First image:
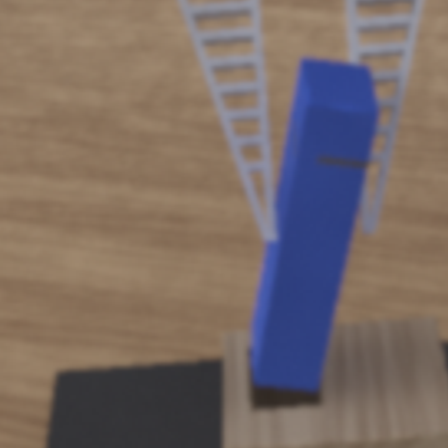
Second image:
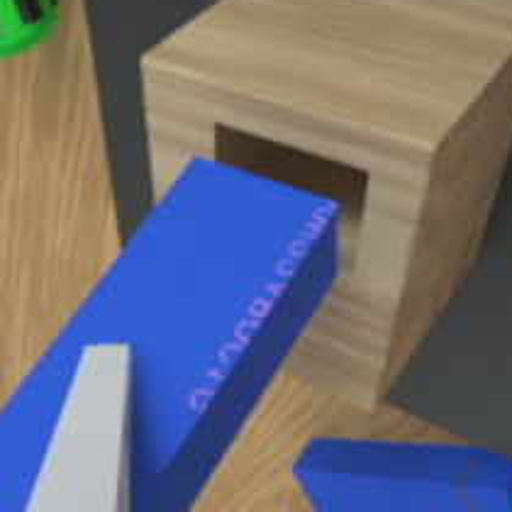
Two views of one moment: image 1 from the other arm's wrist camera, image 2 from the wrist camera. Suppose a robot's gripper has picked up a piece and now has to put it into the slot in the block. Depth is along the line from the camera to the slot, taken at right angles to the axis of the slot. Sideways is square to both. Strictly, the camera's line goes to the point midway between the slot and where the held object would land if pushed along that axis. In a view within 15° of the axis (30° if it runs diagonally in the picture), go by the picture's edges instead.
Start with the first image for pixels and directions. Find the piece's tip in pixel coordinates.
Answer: (283, 360)

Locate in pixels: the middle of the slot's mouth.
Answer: (285, 375)

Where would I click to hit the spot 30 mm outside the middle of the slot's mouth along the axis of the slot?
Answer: (276, 264)

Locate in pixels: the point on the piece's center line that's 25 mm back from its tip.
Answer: (302, 265)

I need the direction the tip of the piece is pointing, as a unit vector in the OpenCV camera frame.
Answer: [-0.14, 0.78, 0.60]

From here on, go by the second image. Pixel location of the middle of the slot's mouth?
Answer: (285, 197)

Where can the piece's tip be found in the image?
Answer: (269, 214)

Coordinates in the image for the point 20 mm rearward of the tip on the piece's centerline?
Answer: (193, 323)

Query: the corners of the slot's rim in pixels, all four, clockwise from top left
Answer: (214, 121), (370, 171), (353, 271), (216, 219)

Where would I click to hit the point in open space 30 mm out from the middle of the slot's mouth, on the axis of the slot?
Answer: (161, 326)

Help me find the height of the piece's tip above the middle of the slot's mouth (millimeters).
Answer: 4.5 mm

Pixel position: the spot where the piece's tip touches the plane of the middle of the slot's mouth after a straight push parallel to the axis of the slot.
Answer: (285, 197)

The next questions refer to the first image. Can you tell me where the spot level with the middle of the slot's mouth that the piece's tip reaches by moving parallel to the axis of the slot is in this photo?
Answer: (284, 375)

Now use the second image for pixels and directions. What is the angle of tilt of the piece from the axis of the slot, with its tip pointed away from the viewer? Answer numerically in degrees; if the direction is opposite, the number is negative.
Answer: -10

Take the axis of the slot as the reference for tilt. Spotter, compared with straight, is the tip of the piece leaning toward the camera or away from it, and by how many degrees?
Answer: Toward the camera, 10°

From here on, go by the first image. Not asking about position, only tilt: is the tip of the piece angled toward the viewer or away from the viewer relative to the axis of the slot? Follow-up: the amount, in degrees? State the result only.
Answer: Toward, 1°

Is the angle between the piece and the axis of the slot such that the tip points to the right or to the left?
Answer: Left

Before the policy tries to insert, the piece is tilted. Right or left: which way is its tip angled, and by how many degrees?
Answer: Left, 13 degrees
